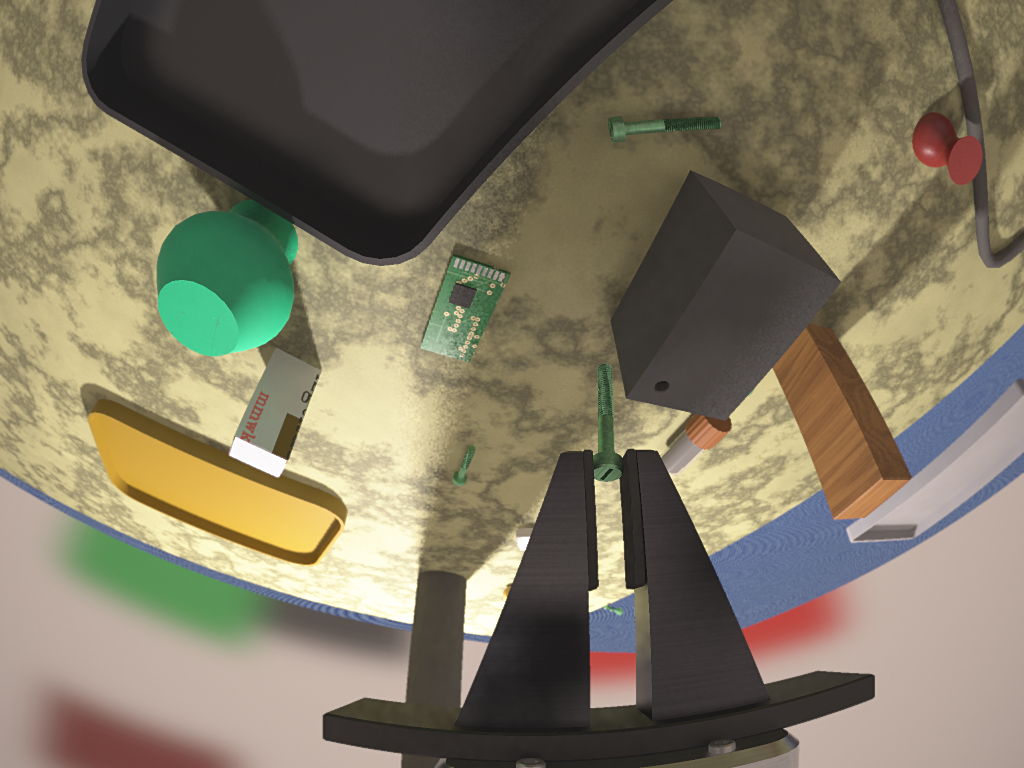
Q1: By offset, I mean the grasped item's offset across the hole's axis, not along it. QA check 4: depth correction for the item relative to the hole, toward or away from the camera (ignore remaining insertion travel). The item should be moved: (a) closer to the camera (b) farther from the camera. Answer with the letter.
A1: b

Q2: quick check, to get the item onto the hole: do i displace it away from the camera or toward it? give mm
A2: away from the camera, 22.8 mm

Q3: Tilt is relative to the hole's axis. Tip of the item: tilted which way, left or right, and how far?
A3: 5.5° to the right

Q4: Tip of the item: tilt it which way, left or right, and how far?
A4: 5.5° to the left

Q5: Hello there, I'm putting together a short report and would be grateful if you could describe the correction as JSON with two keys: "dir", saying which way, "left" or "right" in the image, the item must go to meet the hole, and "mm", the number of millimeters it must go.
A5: {"dir": "right", "mm": 15.1}

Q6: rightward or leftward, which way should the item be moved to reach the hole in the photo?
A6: rightward

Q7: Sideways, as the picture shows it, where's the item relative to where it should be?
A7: Too far left
